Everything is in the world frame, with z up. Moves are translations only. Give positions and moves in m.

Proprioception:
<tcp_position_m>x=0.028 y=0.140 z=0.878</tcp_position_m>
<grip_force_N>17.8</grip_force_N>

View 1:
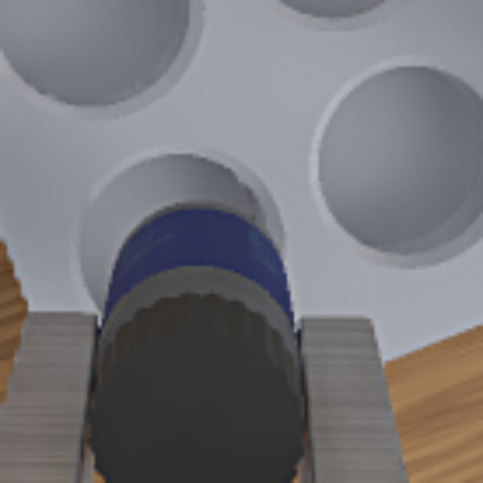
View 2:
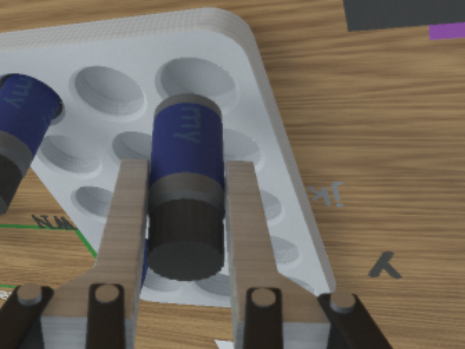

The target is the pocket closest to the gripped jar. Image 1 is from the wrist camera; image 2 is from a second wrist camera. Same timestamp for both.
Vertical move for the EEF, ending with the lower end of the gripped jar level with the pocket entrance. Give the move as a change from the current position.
x=0.000 y=0.000 z=-0.011
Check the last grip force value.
17.8 N
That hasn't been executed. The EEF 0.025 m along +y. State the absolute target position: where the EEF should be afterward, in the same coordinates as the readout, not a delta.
x=0.028 y=0.165 z=0.878
